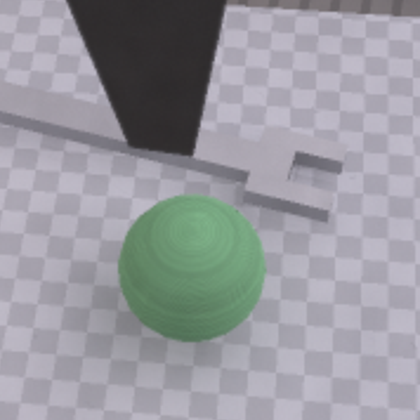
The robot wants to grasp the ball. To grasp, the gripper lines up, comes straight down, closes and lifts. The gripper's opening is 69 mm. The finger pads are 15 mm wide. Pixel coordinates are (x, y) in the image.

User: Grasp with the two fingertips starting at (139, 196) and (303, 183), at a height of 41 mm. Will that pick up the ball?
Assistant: No.
